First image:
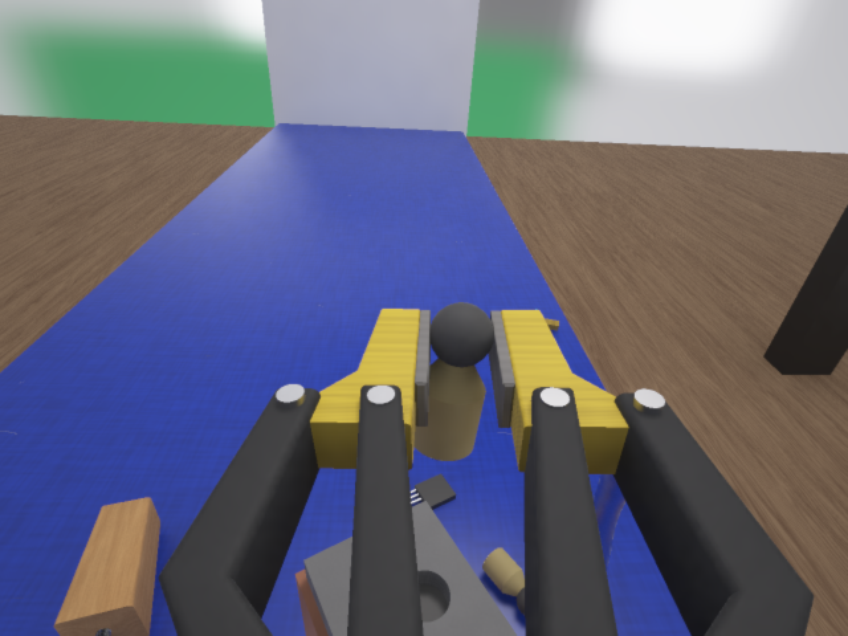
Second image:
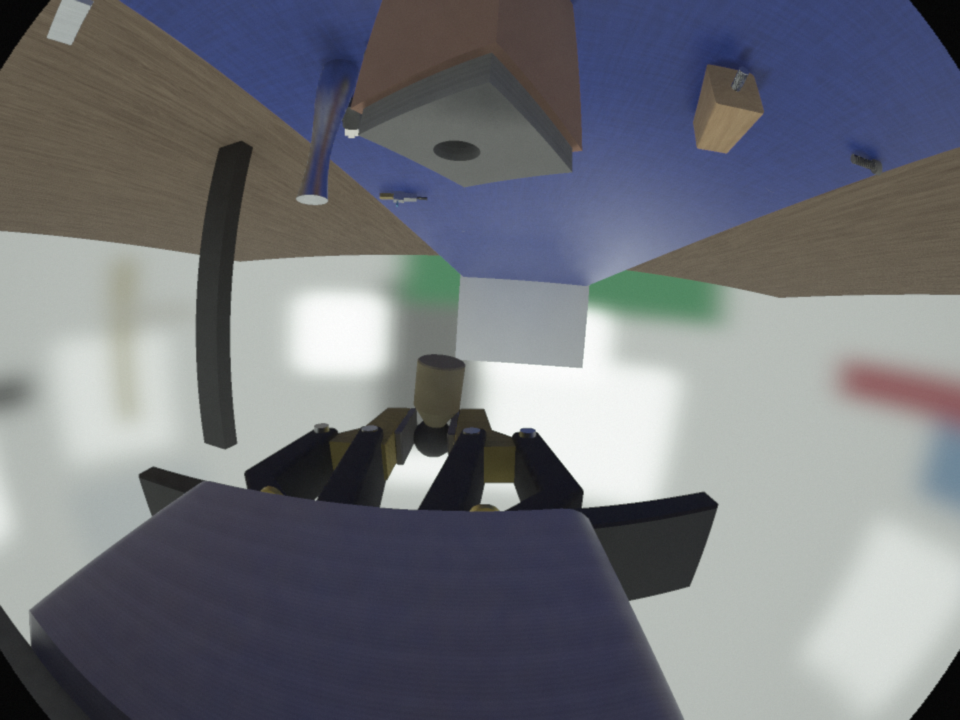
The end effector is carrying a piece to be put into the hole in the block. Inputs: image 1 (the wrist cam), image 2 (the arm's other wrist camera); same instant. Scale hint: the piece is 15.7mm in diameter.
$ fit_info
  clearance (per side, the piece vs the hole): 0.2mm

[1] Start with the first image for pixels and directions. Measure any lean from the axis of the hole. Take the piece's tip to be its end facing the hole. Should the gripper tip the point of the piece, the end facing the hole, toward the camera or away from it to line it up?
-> Away from it
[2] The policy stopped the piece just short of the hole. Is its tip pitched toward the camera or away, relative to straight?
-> Its tip is pitched toward the camera.
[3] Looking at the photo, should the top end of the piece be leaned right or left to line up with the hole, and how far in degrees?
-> Left, 4°
